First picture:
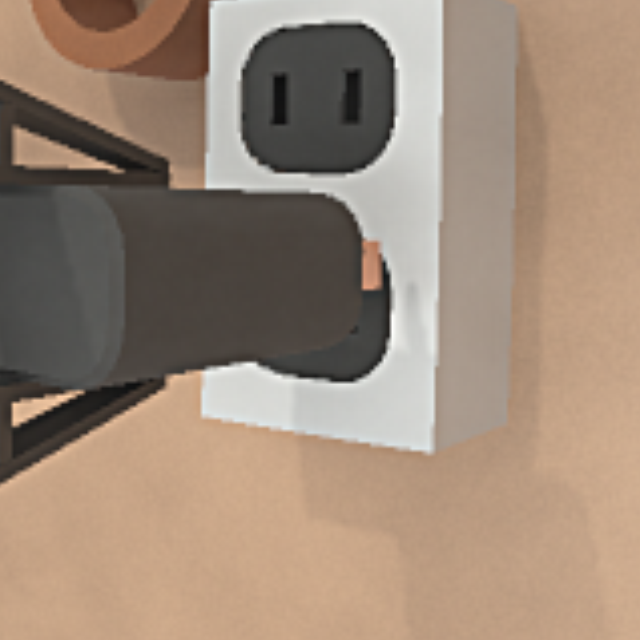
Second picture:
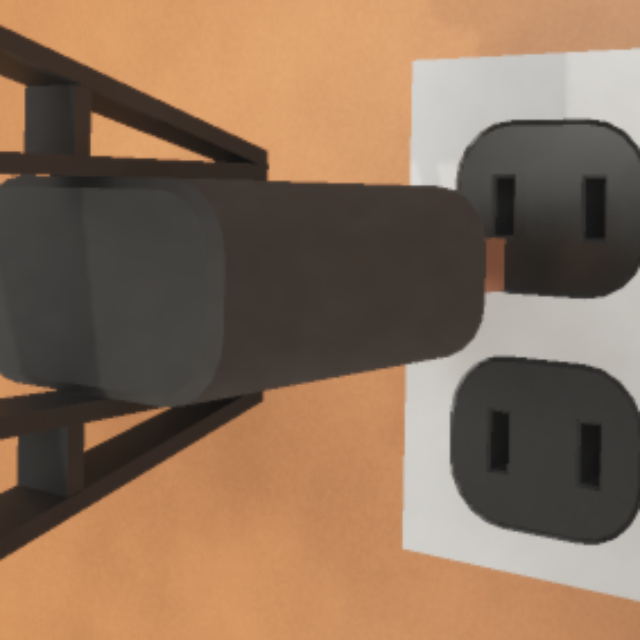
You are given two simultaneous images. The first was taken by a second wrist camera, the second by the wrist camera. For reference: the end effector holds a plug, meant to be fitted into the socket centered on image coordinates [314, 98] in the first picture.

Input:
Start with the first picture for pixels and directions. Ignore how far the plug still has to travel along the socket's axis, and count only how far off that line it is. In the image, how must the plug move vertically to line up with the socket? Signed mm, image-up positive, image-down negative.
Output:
+22.7 mm

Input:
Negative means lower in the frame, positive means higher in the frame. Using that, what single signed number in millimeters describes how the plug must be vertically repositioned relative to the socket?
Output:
+22.7 mm

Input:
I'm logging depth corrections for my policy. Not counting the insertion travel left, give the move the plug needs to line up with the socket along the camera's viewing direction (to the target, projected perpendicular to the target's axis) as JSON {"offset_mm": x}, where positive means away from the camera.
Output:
{"offset_mm": 9.7}

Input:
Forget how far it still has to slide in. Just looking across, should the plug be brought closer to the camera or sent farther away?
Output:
farther away

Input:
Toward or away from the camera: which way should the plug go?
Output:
Away from the camera
